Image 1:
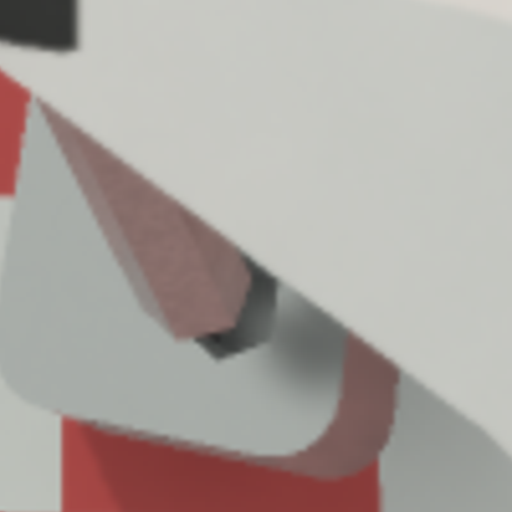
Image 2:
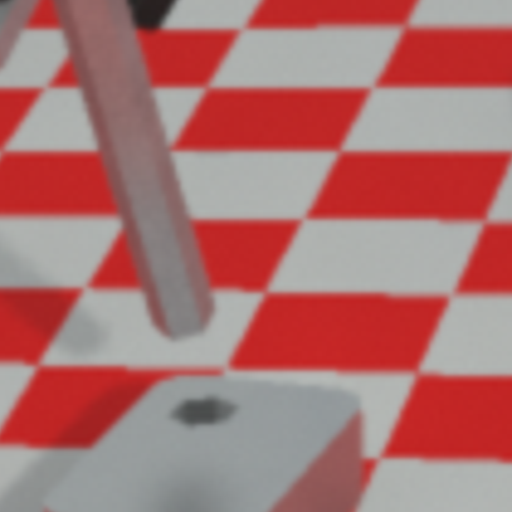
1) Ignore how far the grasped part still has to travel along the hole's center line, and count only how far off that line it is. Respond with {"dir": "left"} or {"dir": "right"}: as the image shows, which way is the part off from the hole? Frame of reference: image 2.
{"dir": "left"}

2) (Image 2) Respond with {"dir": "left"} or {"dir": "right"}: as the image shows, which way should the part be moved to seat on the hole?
{"dir": "right"}

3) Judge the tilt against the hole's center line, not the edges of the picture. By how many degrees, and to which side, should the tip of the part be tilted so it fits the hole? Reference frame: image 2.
9° to the left

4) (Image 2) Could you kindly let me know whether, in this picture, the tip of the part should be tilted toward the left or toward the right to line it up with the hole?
The tip should be tilted toward the left.

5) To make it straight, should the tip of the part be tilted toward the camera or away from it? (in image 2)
The tip should be tilted 23° toward the camera.

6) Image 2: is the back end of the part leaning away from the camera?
no

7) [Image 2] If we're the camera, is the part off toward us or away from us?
away from us

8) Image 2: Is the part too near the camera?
No
